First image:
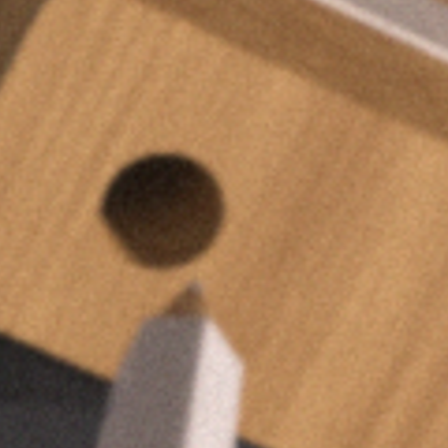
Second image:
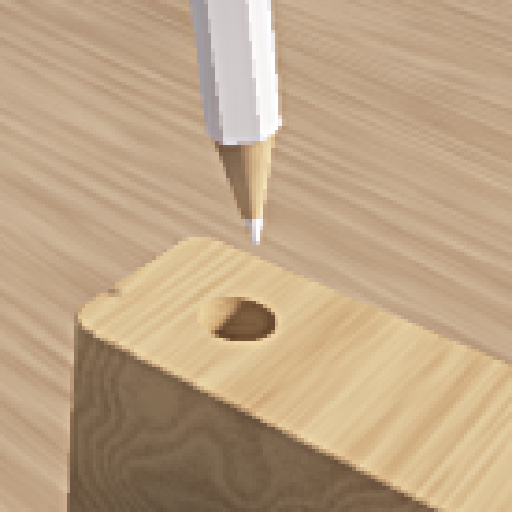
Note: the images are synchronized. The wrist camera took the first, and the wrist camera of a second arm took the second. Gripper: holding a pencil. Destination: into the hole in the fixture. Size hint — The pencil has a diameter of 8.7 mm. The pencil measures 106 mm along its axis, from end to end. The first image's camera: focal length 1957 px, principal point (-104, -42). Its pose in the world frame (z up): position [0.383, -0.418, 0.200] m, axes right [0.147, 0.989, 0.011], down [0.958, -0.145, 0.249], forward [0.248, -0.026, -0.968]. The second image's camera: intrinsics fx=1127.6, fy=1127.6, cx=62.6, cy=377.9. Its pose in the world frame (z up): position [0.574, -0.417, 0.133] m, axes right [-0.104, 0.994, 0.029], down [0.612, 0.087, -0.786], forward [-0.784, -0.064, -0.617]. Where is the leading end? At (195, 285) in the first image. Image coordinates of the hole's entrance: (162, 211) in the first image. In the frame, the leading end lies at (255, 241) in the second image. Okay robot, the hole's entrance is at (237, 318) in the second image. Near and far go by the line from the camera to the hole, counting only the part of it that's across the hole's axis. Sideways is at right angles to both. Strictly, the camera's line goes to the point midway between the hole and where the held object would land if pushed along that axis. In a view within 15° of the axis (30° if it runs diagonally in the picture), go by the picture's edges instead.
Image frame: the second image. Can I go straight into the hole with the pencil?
Not yet. Tilt the pencil's rear end 13.2° right, pivoting on its leading end. Shift the pencil 1 mm left and 1 mm farther from the camera. Then push it straight in.
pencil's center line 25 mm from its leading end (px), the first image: (167, 430)
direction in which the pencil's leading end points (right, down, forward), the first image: [0.22, -0.22, 0.95]
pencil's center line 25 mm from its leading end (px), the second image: (234, 49)
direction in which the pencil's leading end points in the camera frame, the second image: [0.19, 0.82, 0.55]
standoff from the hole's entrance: 13 mm
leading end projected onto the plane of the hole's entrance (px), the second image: (242, 323)
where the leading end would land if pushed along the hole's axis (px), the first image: (171, 222)
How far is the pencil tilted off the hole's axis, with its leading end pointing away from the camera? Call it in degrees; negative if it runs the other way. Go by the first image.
6.0
